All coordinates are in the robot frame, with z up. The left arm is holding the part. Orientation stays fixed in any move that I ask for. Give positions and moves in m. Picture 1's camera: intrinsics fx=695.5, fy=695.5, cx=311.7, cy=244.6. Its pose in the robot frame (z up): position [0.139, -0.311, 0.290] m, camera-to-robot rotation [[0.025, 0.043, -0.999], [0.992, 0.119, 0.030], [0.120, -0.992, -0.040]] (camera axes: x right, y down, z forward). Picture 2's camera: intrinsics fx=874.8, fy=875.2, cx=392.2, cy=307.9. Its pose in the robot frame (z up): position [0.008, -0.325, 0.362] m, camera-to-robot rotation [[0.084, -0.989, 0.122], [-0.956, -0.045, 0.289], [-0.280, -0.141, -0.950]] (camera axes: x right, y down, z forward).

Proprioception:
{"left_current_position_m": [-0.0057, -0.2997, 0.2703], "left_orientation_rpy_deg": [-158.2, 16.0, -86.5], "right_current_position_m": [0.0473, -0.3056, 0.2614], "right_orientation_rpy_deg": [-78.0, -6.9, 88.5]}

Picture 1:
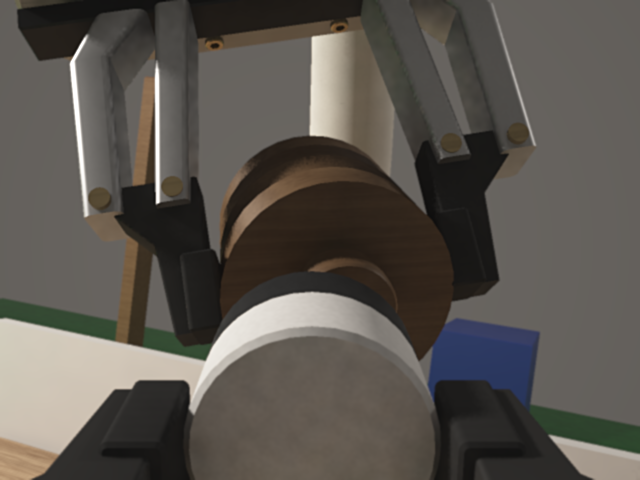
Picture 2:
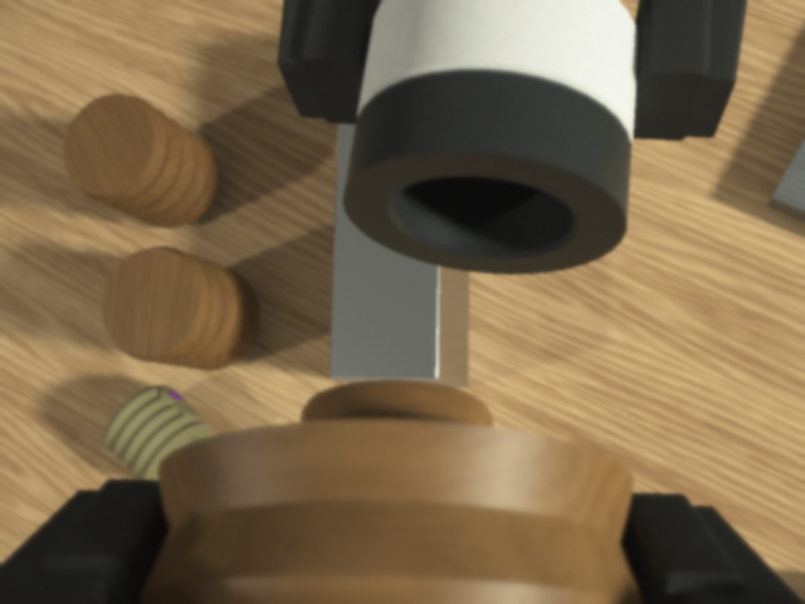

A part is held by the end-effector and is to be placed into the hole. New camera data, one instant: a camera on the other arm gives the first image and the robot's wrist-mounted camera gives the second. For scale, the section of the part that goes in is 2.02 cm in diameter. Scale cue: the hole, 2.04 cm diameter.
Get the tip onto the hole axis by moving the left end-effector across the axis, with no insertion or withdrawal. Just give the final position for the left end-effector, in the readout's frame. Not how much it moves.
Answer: [-0.0061, -0.3060, 0.2686]

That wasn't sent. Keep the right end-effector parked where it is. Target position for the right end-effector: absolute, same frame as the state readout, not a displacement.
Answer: [0.0473, -0.3056, 0.2614]
